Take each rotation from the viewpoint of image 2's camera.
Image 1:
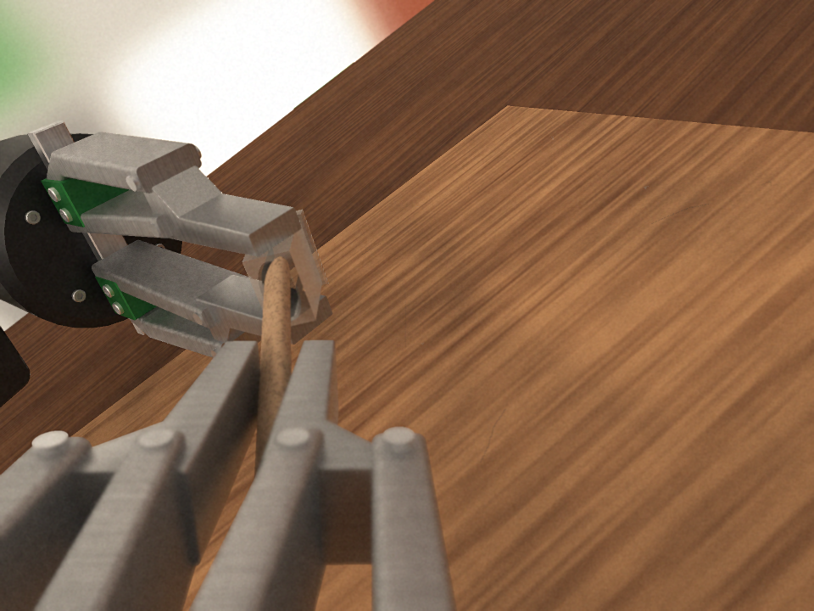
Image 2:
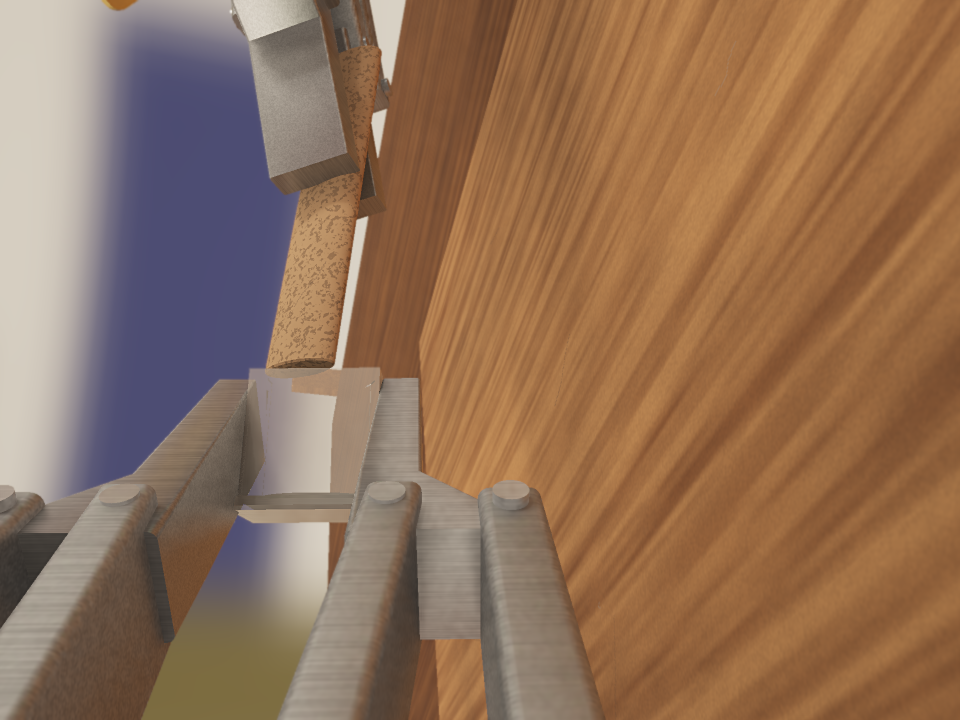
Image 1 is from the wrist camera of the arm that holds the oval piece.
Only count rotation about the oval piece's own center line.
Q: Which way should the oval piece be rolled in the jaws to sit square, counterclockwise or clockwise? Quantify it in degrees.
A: clockwise, 15°

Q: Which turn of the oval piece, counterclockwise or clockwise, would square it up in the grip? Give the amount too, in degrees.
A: clockwise, 15°
